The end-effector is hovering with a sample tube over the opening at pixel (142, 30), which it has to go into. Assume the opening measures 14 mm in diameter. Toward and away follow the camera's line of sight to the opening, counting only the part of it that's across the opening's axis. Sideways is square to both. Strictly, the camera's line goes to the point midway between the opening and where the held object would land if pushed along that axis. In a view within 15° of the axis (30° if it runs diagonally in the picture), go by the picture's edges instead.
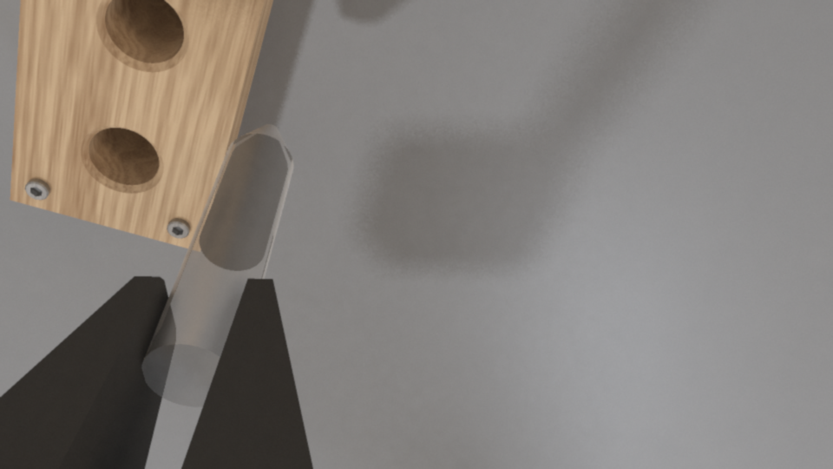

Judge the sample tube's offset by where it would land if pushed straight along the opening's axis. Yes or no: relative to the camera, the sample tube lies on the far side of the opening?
Yes
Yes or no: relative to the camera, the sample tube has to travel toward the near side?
Yes
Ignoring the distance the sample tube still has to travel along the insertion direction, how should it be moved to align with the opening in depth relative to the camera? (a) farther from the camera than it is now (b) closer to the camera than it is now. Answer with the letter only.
b
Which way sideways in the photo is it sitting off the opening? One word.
right
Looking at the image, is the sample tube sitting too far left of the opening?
No
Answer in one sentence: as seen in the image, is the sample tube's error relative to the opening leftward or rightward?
Its error is rightward.
